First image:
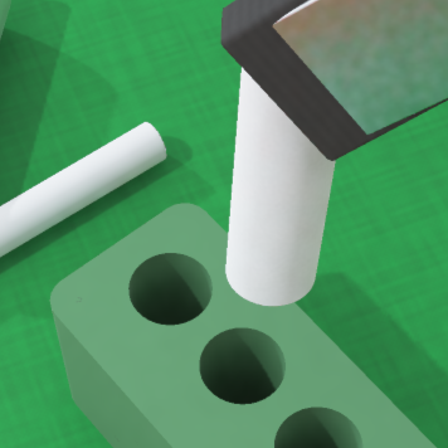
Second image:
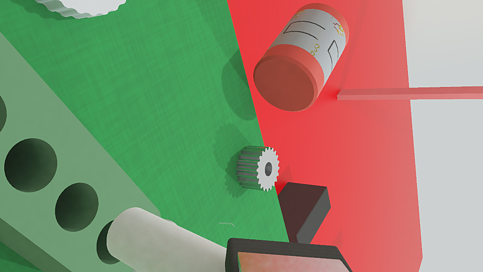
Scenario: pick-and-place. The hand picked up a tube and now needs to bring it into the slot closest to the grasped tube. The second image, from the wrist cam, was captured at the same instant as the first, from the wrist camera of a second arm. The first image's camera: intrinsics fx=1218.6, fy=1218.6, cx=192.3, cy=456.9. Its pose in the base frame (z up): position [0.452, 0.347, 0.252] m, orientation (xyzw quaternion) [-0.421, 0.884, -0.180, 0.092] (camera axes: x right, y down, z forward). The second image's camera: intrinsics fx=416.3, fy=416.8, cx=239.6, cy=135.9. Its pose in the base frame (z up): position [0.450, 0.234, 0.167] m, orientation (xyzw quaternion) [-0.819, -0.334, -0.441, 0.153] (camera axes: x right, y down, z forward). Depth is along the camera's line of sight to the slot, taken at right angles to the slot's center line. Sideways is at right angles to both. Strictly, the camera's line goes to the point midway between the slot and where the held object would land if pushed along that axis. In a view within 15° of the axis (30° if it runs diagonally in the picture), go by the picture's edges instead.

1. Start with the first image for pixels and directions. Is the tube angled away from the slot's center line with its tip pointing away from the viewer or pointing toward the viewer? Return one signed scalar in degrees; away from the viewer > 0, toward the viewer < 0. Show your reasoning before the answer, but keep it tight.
If it were straight, the tube would be seen about 32° from end-on
It's seen about 42° from end-on
Its tail end leans 42 - 32 = 10° away from the viewer, so its tip points toward the viewer
So: -10
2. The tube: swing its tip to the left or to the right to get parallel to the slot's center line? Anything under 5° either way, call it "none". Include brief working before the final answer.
Tip at (270, 275)
30 mm back along its center line: (286, 144)
If it were straight, that would be at (279, 169)
The difference has a component of 5.4 px to the right
At about 6.6 px/mm, that's 5.4 / 6.6 = 0.8 mm
Its tail end leans asin(0.8 / 30) = 2° that way, so its tip points to the left
So: none
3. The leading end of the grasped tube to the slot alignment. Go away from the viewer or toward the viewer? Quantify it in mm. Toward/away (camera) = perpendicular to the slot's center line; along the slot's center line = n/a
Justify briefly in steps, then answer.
The first image: tip at (270, 275), slot at (242, 365)
The second image: tip at (126, 231), slot at (77, 207)
Let g be the gap along the axis, d the offset away from the first image's camera, and s the offset to the right in the first image
s ≈ 3.9 mm
In the first image it looks 15.9 mm out along the axis: 0.46 g + 0.89 d - 0.02 s = 15.9
In the second image it looks 3.7 mm across the axis (down is positive): 0.93 d + 0.38 s = 3.7
Solving: g = 30.1 mm, d = 2.4 mm
So: 2.4 mm toward
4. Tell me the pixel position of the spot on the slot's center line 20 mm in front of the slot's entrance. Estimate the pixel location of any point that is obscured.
(245, 313)
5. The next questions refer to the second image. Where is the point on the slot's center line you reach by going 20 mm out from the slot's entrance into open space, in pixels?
(115, 215)
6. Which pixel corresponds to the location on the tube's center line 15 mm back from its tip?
(161, 250)
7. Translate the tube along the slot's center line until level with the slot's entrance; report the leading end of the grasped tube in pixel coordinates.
(67, 216)
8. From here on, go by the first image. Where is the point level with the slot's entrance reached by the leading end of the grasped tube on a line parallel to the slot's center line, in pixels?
(263, 355)
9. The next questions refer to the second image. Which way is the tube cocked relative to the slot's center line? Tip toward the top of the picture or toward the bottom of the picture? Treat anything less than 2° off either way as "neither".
Up
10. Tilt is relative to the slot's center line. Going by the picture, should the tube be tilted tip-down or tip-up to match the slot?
tip-down
